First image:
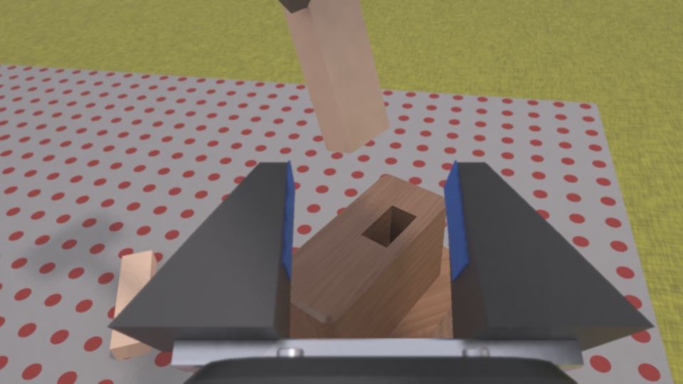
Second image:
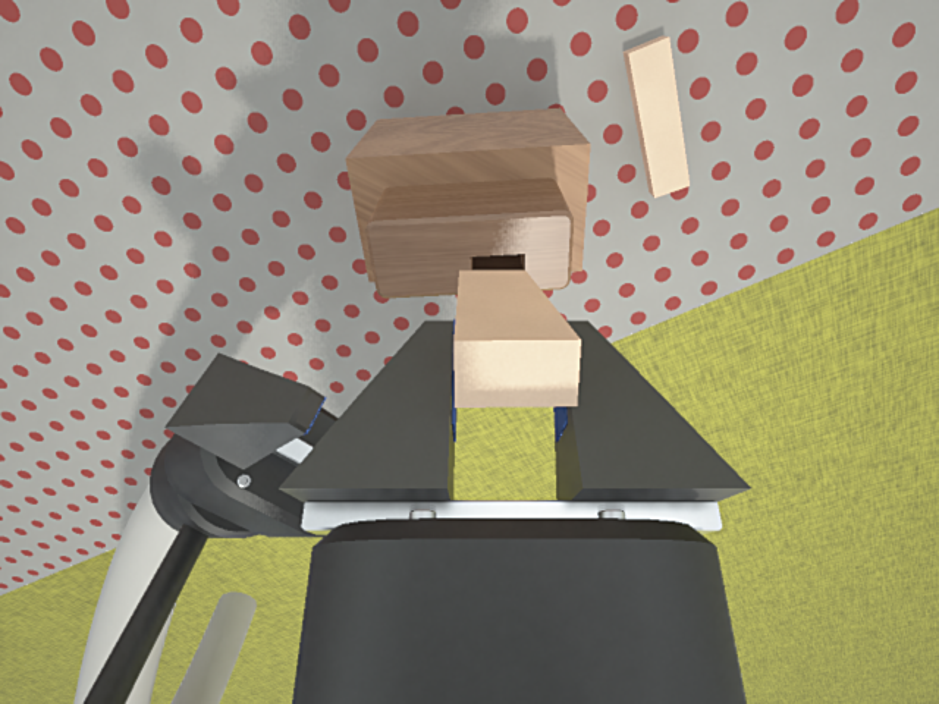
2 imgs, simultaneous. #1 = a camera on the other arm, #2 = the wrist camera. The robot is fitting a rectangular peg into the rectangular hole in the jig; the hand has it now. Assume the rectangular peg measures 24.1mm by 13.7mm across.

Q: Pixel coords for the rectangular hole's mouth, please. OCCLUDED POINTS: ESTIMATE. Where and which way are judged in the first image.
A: (389, 225)

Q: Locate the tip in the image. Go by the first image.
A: (358, 139)

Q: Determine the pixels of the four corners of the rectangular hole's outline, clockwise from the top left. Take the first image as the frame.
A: (360, 234), (392, 205), (417, 216), (386, 247)

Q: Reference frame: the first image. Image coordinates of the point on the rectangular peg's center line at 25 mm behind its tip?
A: (342, 79)

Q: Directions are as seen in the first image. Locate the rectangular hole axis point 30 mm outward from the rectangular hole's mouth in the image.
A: (389, 171)

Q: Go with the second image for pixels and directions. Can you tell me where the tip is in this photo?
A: (492, 289)

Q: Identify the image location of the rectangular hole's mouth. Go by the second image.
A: (498, 269)

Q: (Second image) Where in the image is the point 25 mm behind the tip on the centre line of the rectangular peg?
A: (496, 303)

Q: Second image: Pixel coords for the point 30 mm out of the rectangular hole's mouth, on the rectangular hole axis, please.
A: (501, 301)

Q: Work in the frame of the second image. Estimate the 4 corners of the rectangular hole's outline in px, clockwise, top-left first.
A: (470, 256), (525, 253), (525, 282), (472, 284)

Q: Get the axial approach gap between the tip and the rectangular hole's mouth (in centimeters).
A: 4.33

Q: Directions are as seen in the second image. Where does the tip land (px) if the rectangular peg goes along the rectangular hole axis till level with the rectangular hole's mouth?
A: (489, 243)

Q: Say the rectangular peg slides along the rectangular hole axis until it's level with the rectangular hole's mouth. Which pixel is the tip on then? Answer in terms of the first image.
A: (362, 218)

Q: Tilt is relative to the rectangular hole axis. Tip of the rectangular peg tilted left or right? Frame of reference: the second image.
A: Left

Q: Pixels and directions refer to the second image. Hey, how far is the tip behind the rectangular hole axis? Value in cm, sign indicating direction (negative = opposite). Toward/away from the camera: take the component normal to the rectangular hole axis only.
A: -1.28

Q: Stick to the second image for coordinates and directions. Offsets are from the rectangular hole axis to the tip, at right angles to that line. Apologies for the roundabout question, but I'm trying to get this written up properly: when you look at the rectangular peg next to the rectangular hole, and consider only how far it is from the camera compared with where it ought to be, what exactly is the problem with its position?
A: It's too close to the camera

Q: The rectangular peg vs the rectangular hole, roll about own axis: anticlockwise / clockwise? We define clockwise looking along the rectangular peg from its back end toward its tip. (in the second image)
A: Clockwise

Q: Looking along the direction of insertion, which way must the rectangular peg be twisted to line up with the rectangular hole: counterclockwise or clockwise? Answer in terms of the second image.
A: counterclockwise

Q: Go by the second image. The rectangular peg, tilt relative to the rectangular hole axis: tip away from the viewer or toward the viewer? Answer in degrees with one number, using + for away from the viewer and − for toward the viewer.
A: 17

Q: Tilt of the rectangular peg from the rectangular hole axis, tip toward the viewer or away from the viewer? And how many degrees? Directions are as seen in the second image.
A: 17 deg away

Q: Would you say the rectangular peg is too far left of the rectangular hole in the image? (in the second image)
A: Yes

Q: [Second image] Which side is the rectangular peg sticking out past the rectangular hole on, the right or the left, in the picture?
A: left
